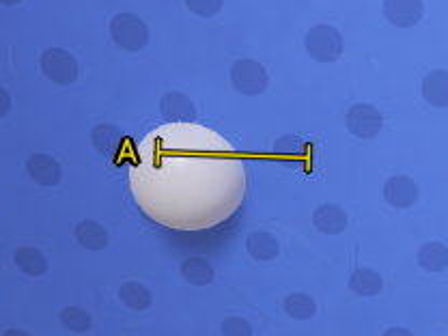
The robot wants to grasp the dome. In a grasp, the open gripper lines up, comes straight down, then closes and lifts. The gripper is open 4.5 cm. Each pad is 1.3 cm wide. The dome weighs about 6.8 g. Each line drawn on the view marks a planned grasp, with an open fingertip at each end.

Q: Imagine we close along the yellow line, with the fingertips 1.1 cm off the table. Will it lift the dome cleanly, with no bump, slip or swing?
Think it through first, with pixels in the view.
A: Open fingertips: [157, 152] and [308, 157]
Way in: a finger hits the dome at [151, 180].
Answer: No
